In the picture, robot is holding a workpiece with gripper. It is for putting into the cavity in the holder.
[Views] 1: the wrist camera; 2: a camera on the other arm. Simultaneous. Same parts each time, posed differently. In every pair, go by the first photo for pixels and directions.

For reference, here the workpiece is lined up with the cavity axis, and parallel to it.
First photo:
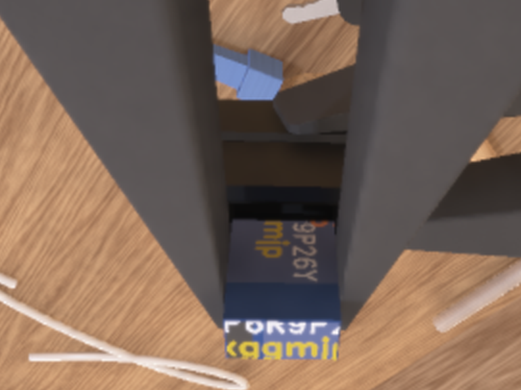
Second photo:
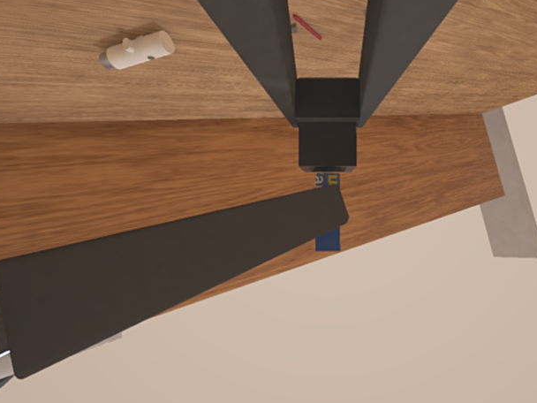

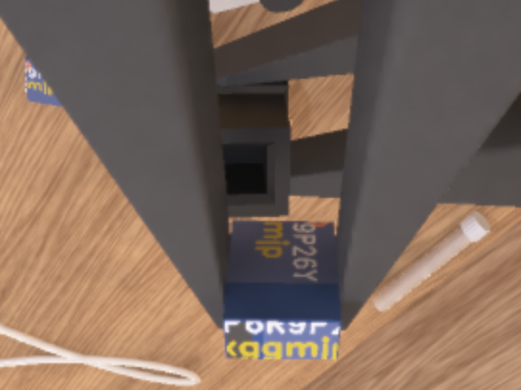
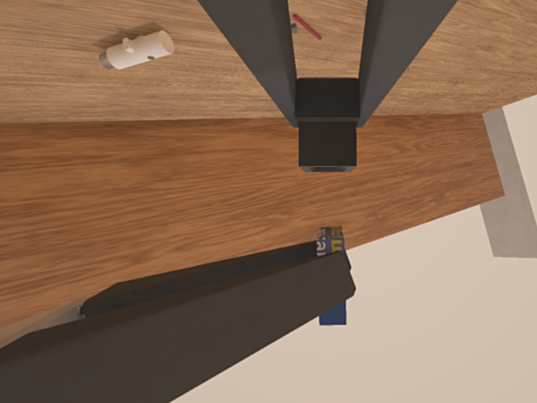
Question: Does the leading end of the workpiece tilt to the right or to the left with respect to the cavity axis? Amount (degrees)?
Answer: right, 5.7°
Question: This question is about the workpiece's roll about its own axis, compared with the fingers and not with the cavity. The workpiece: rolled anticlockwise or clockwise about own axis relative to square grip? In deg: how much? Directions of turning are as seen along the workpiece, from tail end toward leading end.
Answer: 0.0°
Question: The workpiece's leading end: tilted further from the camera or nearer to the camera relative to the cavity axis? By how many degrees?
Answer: nearer, 1.0°
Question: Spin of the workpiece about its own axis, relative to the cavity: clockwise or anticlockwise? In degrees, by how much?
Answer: anticlockwise, 0.1°
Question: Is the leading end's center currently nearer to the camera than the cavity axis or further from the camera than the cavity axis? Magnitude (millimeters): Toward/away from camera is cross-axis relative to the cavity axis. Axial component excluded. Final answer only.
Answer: further, 2 mm
